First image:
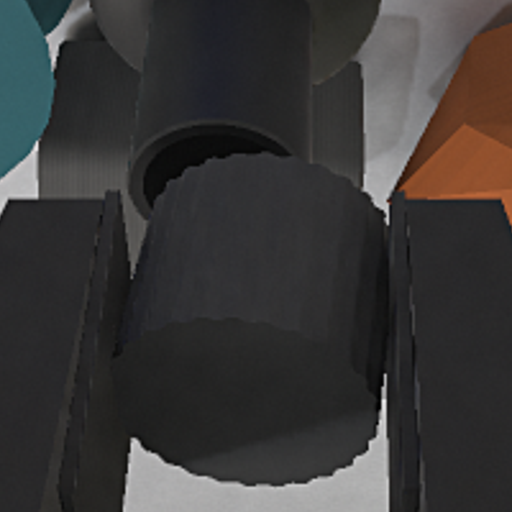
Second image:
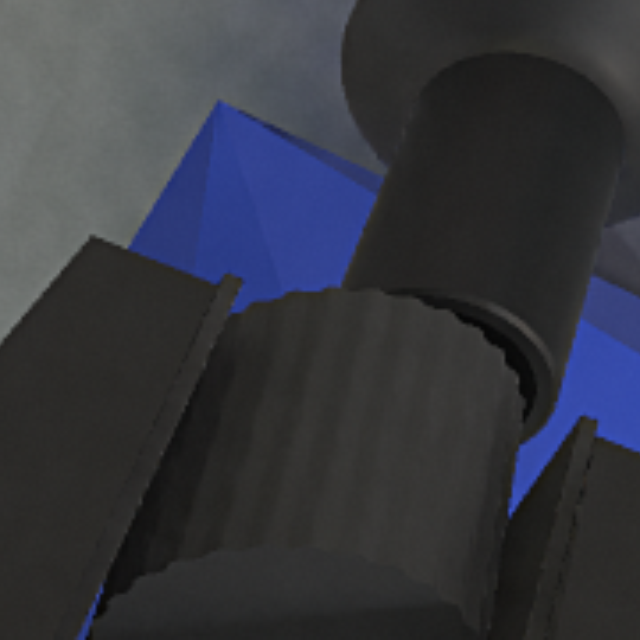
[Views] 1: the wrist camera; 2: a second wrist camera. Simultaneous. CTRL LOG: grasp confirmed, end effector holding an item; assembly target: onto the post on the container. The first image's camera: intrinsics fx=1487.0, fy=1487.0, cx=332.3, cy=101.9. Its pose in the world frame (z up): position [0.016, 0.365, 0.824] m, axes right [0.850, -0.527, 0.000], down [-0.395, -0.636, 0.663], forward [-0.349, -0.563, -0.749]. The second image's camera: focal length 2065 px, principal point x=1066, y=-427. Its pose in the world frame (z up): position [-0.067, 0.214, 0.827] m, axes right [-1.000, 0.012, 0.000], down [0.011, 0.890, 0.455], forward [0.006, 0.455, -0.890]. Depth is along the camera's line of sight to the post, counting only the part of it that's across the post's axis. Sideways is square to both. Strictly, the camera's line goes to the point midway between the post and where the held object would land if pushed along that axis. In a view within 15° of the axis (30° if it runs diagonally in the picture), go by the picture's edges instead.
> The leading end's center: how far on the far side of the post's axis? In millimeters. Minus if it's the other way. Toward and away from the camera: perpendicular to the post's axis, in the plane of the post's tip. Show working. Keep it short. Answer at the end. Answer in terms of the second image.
The second image: leading end at x=349, y=406, post at x=435, y=380
The first image: leading end at x=272, y=242, post at x=218, y=189
Let g be the gap along the axis, d the offset away from the second image's camera, and s the offset to the right in the second image
s ≈ -3.8 mm
In the second image it looks 2.2 mm out along the axis: 0.77 g + 0.64 d + 0.01 s = 2.2
In the first image it looks 3.5 mm out along the axis: 0.71 g - 0.68 d + 0.19 s = 3.5
Solving: g = 4.3 mm, d = -1.7 mm
Final answer: -1.7
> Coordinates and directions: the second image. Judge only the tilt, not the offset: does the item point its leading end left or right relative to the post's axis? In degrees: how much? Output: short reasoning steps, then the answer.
Leading end at x=349, y=406
10 mm back along its center line: x=307, y=581
If it were straight, that would be at x=284, y=576
The difference has a component of 22.9 px right
At about 21.31 px/mm, that's 22.9 / 21.31 = 1.1 mm
Its rear end leans asin(1.1 / 10) = 6° that way, so its leading end points left
Final answer: Left, 6 degrees
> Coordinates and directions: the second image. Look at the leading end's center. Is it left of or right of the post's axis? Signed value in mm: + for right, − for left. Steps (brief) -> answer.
Leading end at x=349, y=406, post at x=435, y=380
Gap along the axis ≈ 4.3 mm
Pushed straight on, it lands at x=374, y=341
Its miss has a component of 71.6 px left
Scale that way ≈ 18.71 px/mm
Offset = 71.6 / 18.71 = 3.8 mm
Final answer: -3.8
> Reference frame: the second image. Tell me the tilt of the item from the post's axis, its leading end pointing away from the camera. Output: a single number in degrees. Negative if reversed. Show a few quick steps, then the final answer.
If it were straight, the item would be seen about 51° from end-on
It's seen about 52° from end-on
Its rear end leans 52 - 51 = 1° away from the camera, so its leading end points toward the camera
Final answer: -1
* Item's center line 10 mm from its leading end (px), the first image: x=251, y=353
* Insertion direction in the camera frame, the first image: [0.00, -0.66, 0.75]
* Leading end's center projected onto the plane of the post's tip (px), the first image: x=274, y=199
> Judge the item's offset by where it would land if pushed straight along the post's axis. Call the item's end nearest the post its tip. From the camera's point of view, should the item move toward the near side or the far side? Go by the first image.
Toward the near side.
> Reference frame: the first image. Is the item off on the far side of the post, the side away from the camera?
Yes
